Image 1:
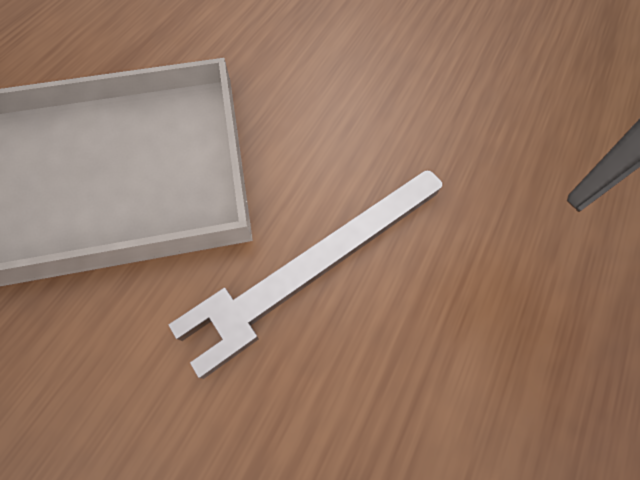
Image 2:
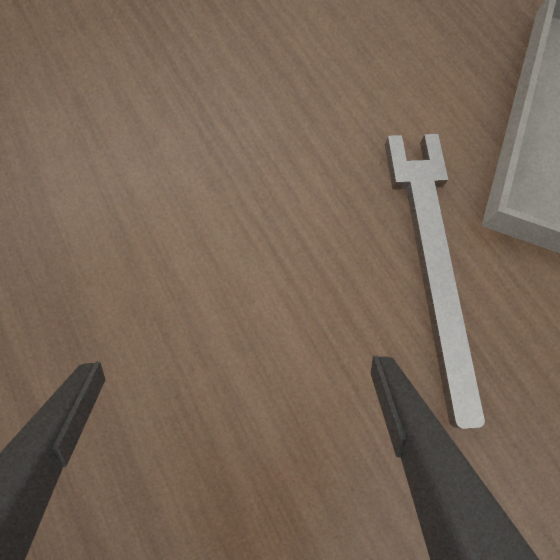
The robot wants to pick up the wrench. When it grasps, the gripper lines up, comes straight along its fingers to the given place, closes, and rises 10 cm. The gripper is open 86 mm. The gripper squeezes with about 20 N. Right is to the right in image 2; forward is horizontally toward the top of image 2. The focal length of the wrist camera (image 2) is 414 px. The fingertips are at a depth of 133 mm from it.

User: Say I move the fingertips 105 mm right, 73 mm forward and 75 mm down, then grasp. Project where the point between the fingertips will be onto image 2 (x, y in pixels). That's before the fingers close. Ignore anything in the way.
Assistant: [441, 250]

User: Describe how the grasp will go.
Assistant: The fingers miss it, and close on air.

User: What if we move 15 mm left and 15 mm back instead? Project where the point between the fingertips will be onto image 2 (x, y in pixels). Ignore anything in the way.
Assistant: [189, 415]

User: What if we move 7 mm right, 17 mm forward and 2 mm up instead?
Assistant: [260, 314]
